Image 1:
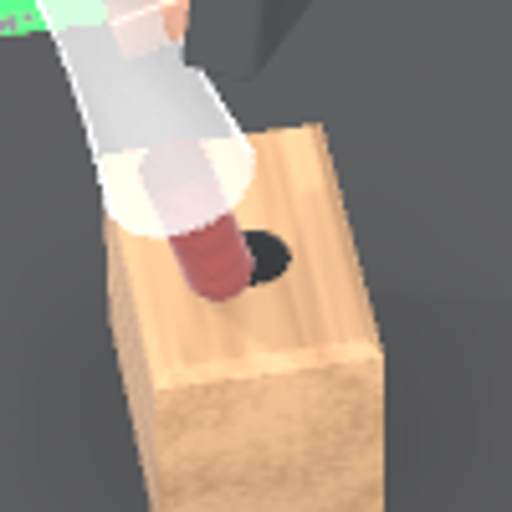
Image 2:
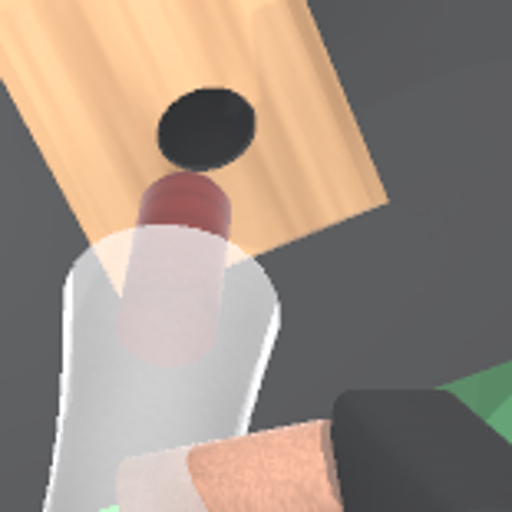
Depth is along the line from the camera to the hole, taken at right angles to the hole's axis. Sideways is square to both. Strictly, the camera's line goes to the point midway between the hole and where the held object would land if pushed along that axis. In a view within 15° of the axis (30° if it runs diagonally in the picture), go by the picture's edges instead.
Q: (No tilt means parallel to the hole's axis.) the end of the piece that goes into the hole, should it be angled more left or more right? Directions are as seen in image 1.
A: left
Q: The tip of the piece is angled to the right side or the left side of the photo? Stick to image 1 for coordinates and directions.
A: It is angled to the right side.
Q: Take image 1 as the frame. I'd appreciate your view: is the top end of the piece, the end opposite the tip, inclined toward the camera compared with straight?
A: No
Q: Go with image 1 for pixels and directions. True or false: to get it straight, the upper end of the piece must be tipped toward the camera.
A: True
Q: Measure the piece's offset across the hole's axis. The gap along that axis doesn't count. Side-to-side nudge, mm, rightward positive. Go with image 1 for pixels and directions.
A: 3.7 mm
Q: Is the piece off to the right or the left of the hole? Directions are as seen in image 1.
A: It's off to the left.
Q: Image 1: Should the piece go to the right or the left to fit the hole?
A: It should go to the right.
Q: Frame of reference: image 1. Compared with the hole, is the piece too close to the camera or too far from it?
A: Too close
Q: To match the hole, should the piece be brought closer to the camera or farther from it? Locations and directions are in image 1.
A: Farther
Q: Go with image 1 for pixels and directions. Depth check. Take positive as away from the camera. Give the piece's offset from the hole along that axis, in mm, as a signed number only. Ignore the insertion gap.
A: -6.1
